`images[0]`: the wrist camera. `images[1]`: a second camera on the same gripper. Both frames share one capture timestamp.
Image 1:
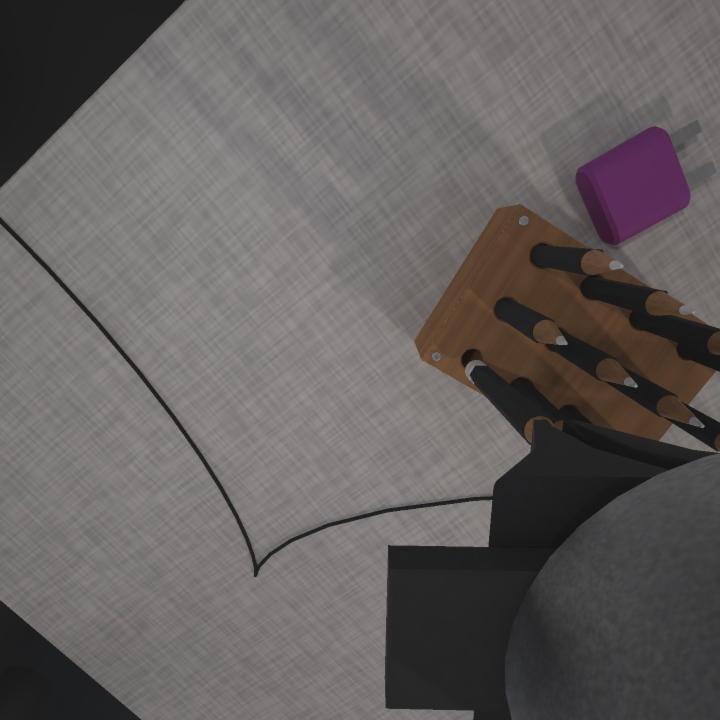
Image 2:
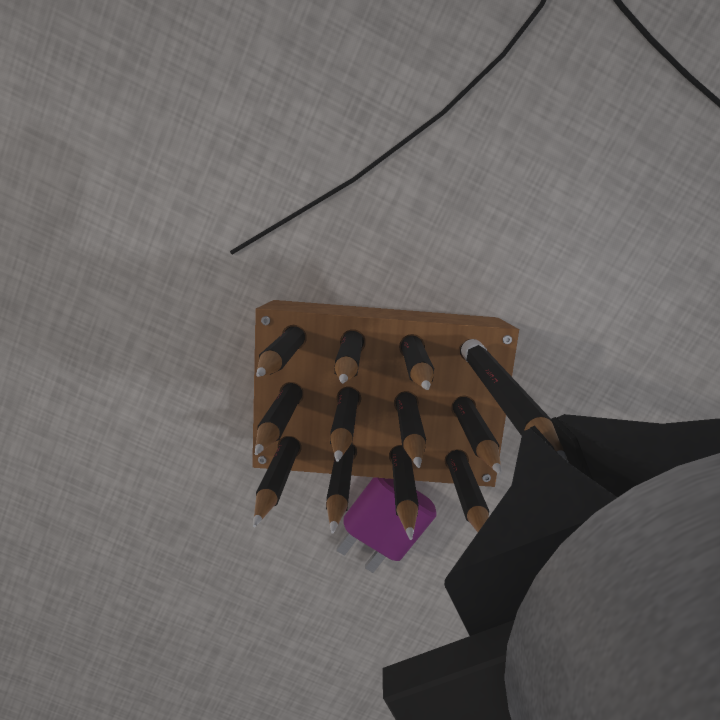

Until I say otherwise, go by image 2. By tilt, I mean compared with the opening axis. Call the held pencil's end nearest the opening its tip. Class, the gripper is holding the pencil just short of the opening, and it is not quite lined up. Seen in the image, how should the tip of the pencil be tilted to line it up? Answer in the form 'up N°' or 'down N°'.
down 4°

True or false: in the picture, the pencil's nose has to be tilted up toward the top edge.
False

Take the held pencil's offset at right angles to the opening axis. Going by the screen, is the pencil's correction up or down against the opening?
The correction is down on the screen.

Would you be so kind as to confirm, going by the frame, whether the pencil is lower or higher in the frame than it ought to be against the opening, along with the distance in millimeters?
Higher, 2.7 mm

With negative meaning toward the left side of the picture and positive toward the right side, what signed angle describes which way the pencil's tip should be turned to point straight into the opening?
+2°

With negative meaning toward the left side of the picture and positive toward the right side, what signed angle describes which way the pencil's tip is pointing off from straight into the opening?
-2°

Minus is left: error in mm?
-1.4 mm
